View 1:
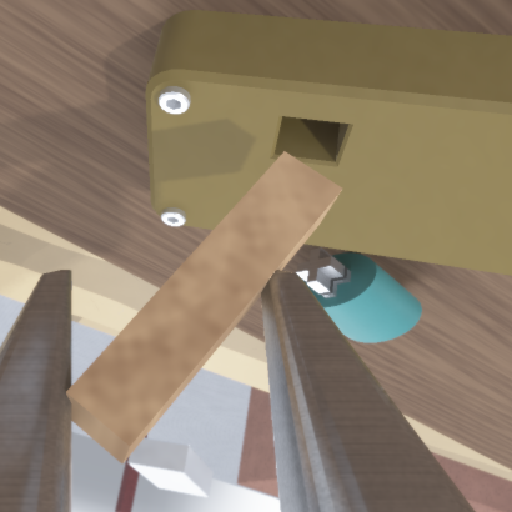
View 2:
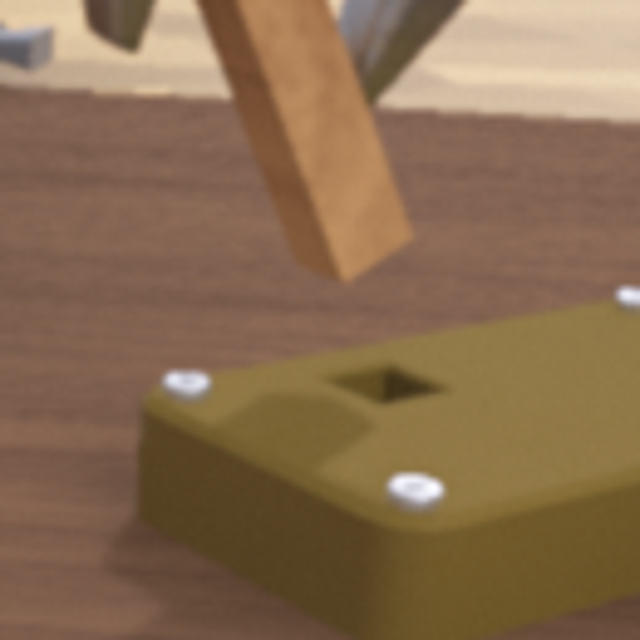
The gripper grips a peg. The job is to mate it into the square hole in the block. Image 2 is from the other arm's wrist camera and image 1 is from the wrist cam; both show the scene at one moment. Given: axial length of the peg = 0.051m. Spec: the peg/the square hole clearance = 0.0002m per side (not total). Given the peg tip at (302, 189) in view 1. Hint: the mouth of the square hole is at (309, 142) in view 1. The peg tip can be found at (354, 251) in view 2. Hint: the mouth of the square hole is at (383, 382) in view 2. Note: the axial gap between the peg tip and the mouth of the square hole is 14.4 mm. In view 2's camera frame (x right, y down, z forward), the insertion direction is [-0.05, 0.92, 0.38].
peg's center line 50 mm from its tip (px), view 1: (98, 426)
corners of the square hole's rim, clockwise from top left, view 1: (282, 118), (349, 126), (335, 164), (273, 156)
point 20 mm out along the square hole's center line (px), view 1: (296, 240)
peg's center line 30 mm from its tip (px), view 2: (269, 23)
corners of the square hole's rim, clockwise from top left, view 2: (319, 376), (386, 363), (448, 388), (381, 402)
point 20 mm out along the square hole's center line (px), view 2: (401, 216)
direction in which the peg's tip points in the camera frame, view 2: [0.38, 0.78, 0.50]
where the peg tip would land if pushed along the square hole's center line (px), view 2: (342, 367)
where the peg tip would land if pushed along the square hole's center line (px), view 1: (312, 117)

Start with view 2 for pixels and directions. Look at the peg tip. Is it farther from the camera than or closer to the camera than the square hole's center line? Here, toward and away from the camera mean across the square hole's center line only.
farther

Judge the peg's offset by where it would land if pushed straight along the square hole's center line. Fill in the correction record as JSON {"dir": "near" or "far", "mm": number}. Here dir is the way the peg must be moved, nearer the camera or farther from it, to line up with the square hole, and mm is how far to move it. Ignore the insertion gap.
{"dir": "near", "mm": 4}

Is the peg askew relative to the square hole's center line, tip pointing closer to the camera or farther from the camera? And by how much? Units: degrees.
farther, 14°

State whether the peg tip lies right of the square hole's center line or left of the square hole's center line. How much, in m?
left, 0.005 m

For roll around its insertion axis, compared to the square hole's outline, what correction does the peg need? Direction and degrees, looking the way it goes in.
Counterclockwise 8°

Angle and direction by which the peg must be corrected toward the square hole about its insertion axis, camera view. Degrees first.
8° counterclockwise

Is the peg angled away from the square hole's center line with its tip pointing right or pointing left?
right

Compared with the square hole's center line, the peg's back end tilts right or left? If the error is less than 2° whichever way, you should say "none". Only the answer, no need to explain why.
left

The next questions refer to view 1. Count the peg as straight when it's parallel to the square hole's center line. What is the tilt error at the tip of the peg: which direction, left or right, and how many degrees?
Right, 25°
